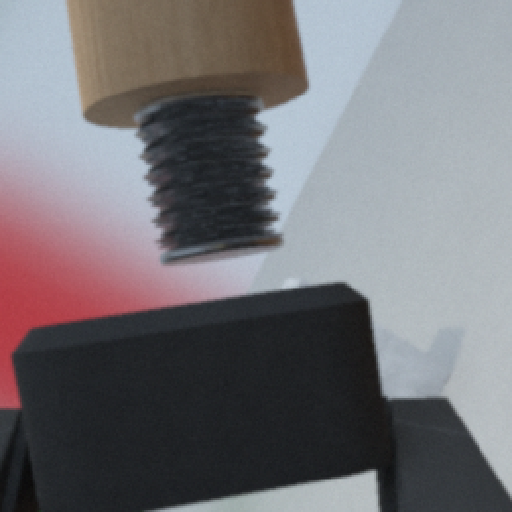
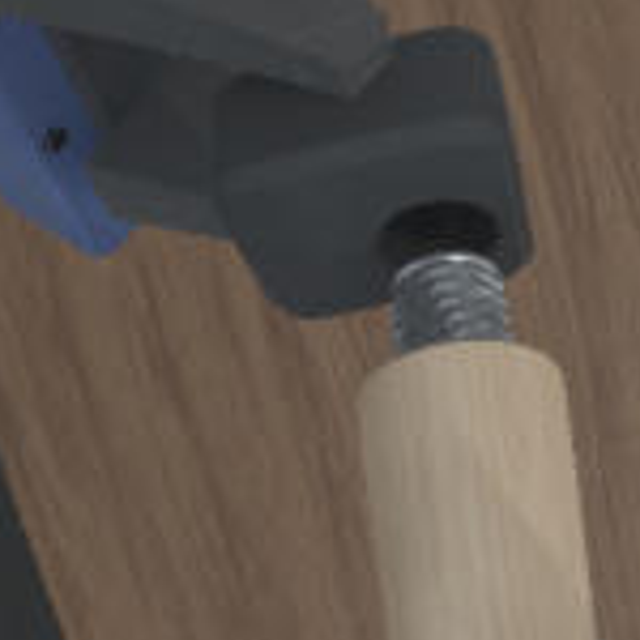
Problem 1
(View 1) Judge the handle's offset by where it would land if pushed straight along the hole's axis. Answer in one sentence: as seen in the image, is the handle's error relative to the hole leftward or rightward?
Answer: Its error is rightward.
